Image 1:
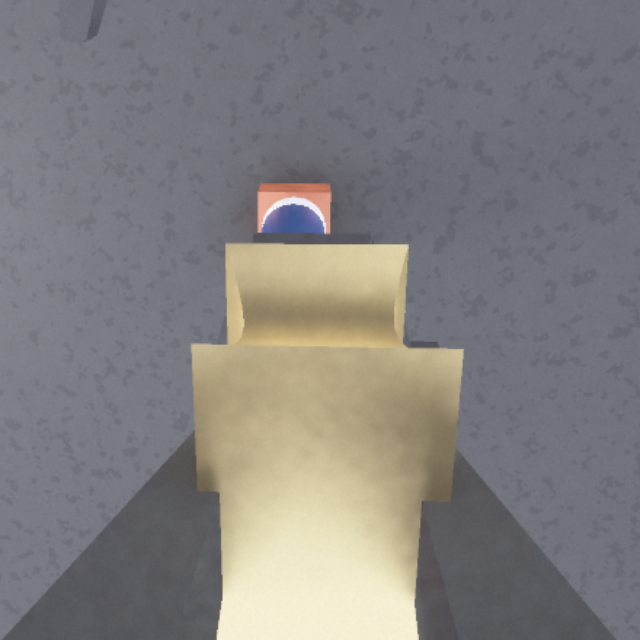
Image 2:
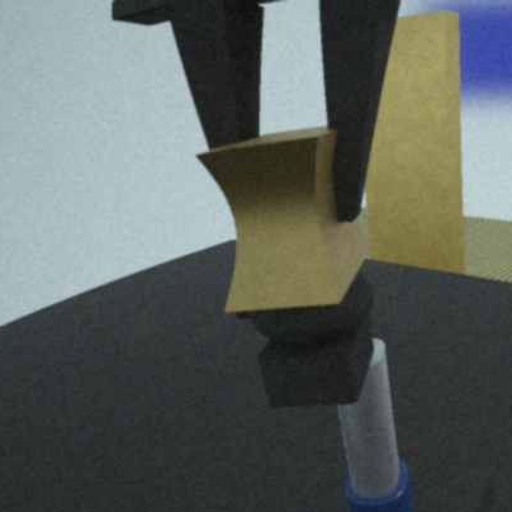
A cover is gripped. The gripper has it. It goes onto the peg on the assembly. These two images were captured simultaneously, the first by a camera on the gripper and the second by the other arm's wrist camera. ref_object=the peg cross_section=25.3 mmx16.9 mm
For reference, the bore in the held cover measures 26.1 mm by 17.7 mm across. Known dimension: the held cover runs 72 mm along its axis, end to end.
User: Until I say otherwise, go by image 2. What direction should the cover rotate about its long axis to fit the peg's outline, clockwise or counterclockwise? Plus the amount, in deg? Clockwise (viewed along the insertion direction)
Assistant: 0°
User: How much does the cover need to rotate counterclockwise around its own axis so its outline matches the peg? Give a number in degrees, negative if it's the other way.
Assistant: 0
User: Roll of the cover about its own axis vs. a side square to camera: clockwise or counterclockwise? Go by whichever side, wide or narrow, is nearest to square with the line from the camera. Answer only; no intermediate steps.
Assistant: clockwise
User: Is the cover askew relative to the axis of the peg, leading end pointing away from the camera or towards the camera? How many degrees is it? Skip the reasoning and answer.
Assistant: 1° away
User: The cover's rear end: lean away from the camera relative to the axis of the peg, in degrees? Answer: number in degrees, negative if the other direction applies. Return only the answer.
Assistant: -1
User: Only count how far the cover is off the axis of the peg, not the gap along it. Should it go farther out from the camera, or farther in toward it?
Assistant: Farther out from the camera, 15.4 mm.
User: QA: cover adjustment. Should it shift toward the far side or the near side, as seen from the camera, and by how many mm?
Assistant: Far side, 15.4 mm
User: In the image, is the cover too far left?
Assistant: Yes
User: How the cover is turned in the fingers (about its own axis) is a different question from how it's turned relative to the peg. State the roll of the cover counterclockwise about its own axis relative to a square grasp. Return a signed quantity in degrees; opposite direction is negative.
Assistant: 0
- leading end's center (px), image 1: (310, 307)
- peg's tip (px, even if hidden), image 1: (279, 375)
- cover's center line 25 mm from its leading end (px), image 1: (312, 358)
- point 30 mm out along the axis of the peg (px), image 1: (270, 451)
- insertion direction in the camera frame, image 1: [0.11, -0.31, 0.94]
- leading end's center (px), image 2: (325, 375)
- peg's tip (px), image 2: (358, 353)
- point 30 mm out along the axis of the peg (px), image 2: (347, 266)
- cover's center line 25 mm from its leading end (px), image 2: (310, 299)
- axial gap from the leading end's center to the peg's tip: 1.2 mm
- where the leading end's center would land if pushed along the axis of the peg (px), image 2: (325, 379)
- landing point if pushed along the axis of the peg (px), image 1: (310, 305)
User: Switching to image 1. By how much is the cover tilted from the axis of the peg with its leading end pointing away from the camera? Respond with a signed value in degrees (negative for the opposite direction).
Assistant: 1
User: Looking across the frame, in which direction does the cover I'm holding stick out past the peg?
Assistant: To the right.
